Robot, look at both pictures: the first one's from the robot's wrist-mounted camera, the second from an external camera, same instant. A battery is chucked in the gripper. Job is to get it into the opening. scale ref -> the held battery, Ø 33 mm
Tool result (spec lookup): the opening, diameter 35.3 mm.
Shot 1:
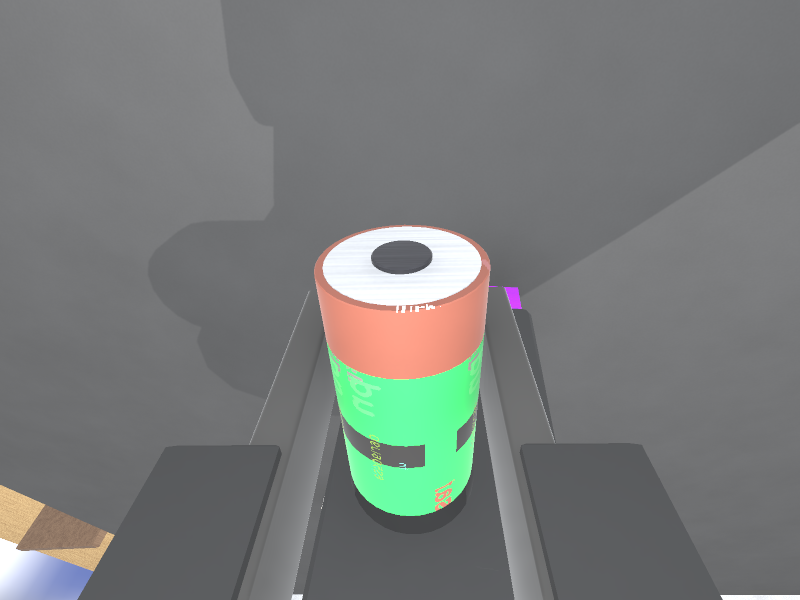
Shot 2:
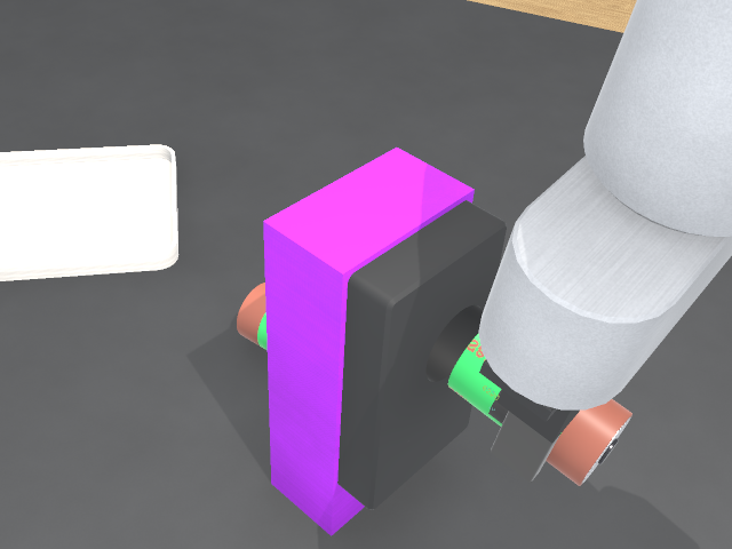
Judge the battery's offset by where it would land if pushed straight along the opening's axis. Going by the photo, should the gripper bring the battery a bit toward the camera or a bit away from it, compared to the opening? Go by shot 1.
A bit away from the camera, 1.0 mm.
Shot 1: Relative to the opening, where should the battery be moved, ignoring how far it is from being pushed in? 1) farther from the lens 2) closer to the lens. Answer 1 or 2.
1
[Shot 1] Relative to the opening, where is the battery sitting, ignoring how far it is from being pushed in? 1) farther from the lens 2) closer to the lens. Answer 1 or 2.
2
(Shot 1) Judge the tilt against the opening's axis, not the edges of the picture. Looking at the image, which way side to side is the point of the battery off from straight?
Right
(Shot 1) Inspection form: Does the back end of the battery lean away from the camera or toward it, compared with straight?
The back end leans 9° away from the camera.
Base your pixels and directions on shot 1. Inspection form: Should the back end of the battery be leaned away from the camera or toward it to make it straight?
The back end should be leaned 9° toward the camera.
